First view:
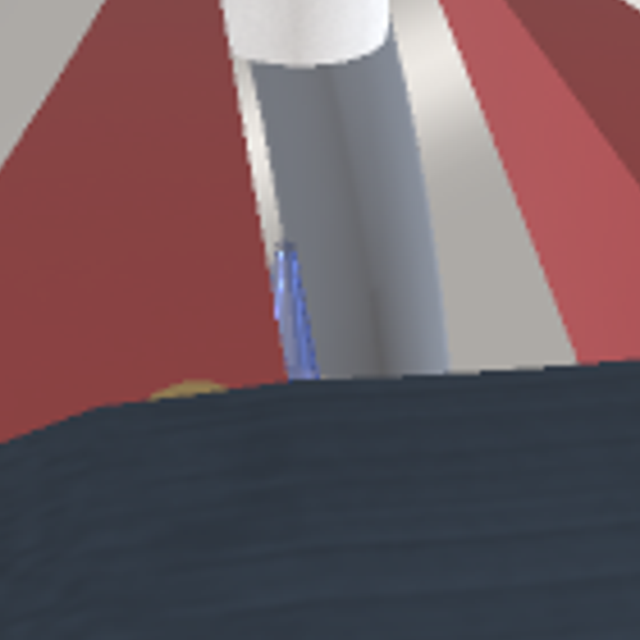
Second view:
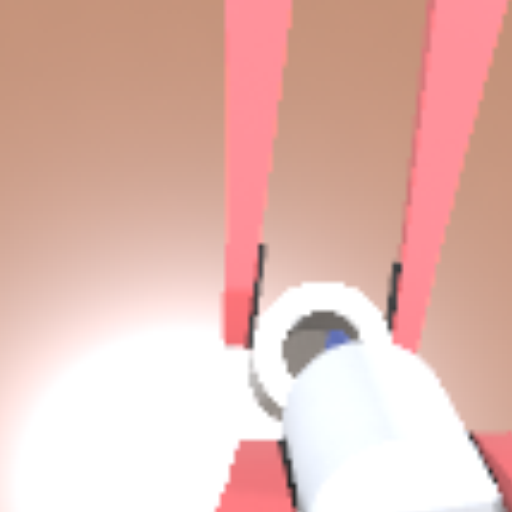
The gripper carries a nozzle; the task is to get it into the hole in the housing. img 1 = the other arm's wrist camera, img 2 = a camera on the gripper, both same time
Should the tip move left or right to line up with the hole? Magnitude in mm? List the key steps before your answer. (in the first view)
Tip at (285, 246), hole at (296, 28)
Gap along the axis ≈ 30.3 mm
Pushed straight in, it lands at (294, 27)
Its miss has a component of 1.8 px left
Scale that way ≈ 8.47 px/mm
Offset = 1.8 / 8.47 = 0.2 mm
Answer: right, 0.2 mm

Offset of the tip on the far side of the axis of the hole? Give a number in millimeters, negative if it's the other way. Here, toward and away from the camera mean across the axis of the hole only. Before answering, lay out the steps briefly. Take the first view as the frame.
Tip at (285, 246), hole at (296, 28)
Gap along the axis ≈ 30.3 mm
Pushed straight in, it lands at (294, 27)
Its miss has a component of 0.5 px away from the camera
Scale that way ≈ 3.29 px/mm
Offset = 0.5 / 3.29 = 0.2 mm
Answer: 0.2

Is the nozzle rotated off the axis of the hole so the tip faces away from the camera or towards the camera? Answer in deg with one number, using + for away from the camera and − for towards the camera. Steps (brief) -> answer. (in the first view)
Tip at (285, 246)
20 mm back along its center line: (285, 341)
If it were straight, that would be at (279, 374)
The difference has a component of 26.9 px away from the camera
At about 4.21 px/mm, that's 26.9 / 4.21 = 6.4 mm
Its back end leans asin(6.4 / 20) = 19° that way, so its tip points towards the camera
Answer: -19
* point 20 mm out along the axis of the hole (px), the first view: (290, 176)
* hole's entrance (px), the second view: (323, 350)
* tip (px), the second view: (335, 337)
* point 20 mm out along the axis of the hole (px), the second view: (331, 341)
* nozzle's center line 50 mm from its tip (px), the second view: (376, 452)
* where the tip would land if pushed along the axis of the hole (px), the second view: (321, 351)
